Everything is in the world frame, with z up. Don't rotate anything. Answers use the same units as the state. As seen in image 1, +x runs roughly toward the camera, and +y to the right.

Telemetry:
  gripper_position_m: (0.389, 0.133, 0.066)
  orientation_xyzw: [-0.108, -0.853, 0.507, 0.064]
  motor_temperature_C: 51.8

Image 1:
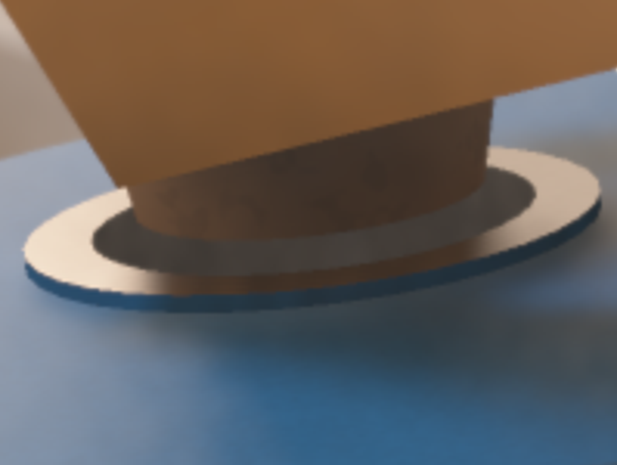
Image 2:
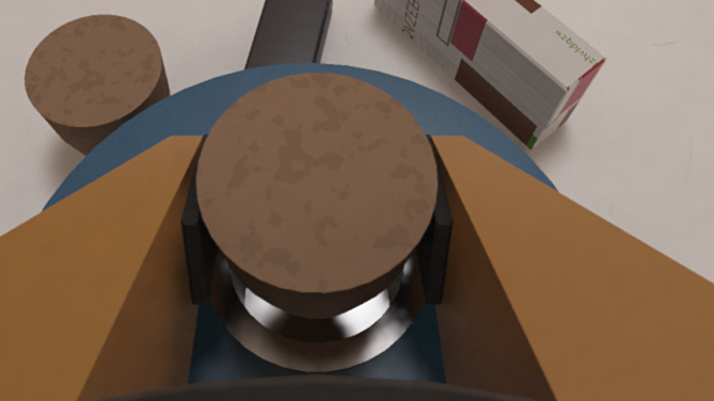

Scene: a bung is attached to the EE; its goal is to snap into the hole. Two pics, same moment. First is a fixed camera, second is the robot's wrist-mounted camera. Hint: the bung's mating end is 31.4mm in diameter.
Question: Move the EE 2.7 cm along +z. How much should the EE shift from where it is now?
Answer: (0.000, 0.000, 0.027)
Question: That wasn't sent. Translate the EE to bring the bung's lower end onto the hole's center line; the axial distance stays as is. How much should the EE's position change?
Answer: (0.000, 0.000, 0.000)
